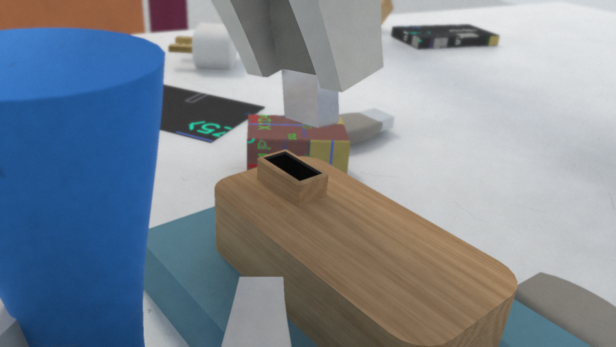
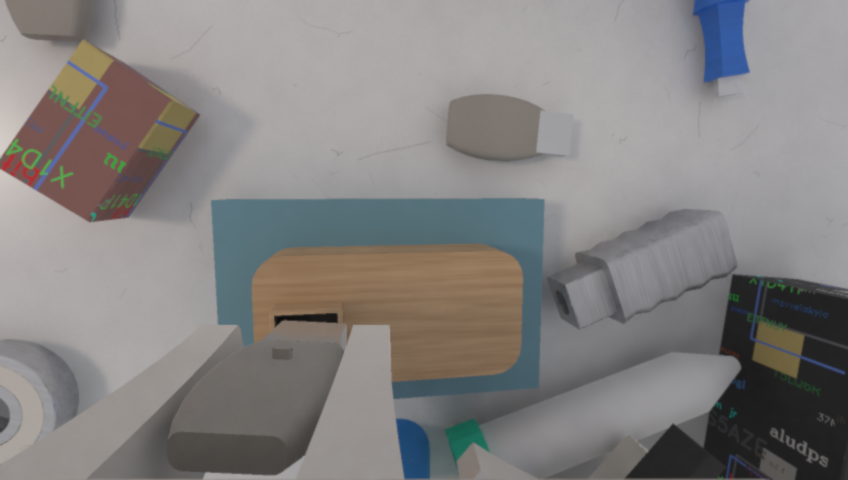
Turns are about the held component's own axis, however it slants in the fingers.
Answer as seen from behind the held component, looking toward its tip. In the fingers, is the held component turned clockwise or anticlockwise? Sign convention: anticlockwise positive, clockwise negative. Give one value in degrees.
-3

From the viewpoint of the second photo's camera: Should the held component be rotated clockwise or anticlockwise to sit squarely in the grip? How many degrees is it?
Anticlockwise, 3 degrees
